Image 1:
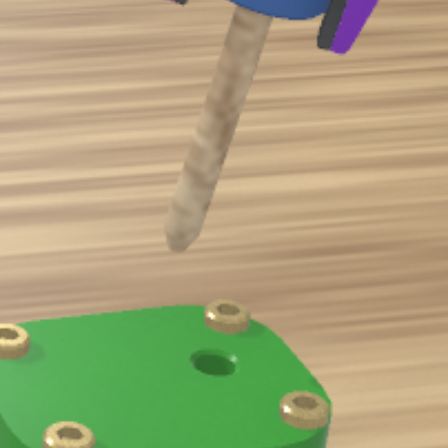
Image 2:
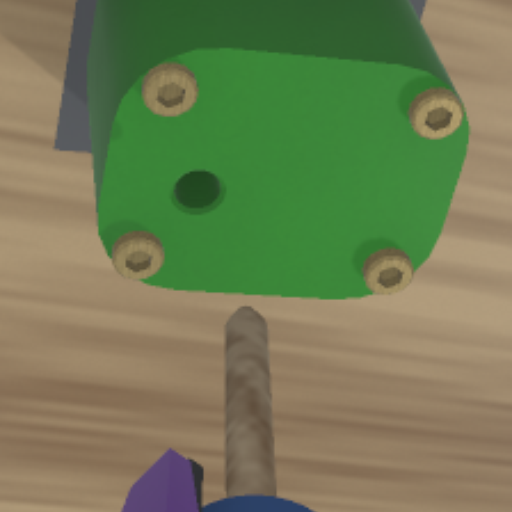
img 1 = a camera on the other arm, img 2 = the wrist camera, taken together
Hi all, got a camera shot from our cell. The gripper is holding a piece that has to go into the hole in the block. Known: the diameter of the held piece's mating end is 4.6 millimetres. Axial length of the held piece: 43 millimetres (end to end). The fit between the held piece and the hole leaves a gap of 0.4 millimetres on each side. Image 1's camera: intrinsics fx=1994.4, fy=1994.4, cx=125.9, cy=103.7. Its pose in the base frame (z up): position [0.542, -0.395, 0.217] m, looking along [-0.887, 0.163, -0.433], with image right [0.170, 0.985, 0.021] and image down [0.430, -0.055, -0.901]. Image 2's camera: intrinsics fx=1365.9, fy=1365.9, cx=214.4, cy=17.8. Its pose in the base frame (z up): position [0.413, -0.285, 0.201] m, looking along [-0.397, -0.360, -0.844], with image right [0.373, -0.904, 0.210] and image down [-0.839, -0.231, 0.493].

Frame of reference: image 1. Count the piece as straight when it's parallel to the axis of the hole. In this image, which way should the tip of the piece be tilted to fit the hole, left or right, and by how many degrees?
Right, 10 degrees
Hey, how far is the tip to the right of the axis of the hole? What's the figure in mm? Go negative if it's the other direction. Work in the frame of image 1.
-6.9
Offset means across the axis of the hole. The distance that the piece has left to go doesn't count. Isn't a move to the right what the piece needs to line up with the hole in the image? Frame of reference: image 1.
Yes
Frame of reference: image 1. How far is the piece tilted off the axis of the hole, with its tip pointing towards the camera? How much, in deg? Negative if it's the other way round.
-1
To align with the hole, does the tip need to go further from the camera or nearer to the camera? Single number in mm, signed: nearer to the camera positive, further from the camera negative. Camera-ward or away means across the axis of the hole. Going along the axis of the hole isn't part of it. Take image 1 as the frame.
2.9
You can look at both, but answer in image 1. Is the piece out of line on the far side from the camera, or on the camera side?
On the far side from the camera, 2.9 mm.
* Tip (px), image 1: (175, 248)
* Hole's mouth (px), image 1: (215, 362)
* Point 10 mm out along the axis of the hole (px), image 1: (224, 293)
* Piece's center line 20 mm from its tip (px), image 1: (221, 110)
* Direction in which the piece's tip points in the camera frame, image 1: [-0.27, 0.87, 0.42]
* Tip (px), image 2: (246, 313)
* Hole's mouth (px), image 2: (198, 192)
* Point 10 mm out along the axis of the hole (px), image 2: (208, 246)
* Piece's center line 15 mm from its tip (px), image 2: (248, 402)
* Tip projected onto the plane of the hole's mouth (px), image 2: (229, 234)
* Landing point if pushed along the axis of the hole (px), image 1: (163, 343)
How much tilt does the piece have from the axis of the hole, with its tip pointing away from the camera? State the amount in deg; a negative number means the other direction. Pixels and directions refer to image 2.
8
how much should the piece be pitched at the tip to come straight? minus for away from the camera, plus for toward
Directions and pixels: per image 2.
+8°
